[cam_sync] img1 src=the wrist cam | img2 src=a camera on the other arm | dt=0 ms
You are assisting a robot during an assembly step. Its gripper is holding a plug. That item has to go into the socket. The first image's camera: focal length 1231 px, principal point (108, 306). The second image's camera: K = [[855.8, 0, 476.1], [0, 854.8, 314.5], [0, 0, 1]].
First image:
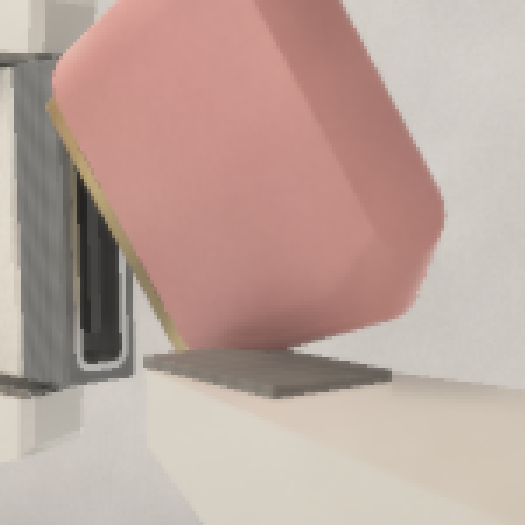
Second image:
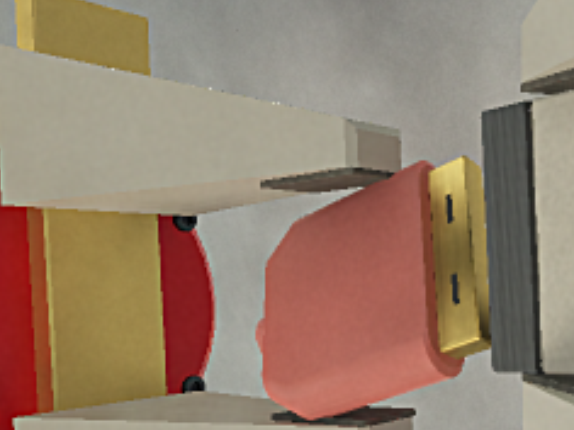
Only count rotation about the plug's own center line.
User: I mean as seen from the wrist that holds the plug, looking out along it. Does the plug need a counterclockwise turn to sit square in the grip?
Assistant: No
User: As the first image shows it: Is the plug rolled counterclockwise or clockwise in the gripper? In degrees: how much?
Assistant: Counterclockwise, 22°
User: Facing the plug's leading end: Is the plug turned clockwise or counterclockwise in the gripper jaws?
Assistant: Clockwise
